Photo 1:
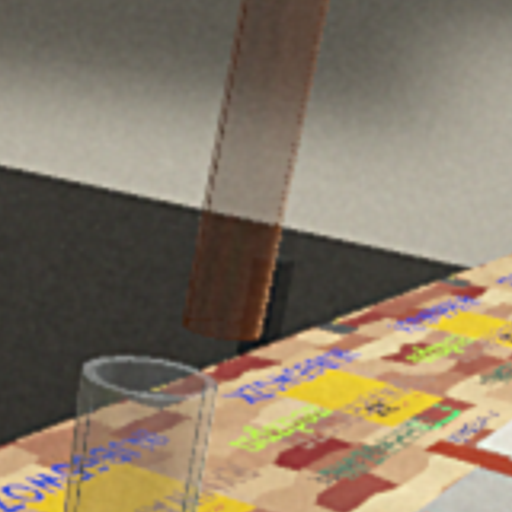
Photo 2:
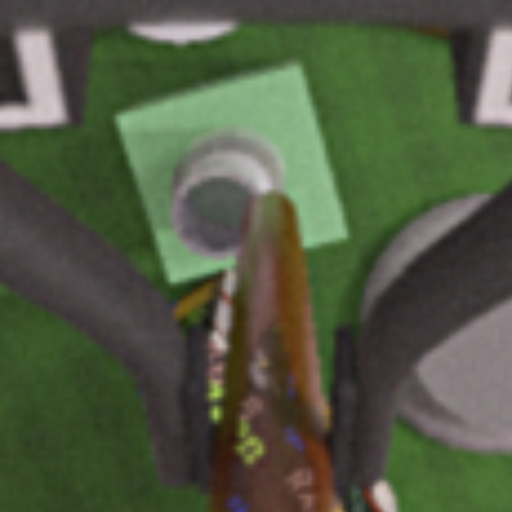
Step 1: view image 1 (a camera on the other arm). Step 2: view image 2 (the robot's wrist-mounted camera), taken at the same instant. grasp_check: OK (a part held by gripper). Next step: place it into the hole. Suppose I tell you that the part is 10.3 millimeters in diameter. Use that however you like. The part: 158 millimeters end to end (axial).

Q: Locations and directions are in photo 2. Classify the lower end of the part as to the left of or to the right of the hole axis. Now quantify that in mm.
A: right, 9.7 mm

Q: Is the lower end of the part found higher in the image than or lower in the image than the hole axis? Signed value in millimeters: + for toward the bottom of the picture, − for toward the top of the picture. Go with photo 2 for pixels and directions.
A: -0.3

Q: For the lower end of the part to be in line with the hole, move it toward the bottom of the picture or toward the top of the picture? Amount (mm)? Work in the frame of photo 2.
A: down, 0.3 mm

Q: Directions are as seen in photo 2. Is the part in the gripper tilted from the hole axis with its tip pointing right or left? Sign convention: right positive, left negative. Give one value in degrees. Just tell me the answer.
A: -1

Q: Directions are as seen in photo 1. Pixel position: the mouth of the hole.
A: (150, 377)

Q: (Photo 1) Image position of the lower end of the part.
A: (220, 329)

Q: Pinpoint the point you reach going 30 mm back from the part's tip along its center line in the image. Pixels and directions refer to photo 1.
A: (266, 92)

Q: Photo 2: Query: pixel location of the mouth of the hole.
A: (219, 214)

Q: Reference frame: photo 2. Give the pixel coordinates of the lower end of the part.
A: (270, 217)

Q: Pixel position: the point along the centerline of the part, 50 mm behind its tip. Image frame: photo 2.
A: (270, 273)

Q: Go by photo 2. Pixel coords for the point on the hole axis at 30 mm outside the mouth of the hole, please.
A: (209, 241)

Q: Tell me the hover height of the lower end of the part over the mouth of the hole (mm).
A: 6.3 mm

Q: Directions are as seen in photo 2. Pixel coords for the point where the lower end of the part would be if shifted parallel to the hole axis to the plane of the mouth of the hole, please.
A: (271, 212)

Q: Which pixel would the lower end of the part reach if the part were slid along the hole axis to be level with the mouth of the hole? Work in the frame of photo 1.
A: (212, 374)
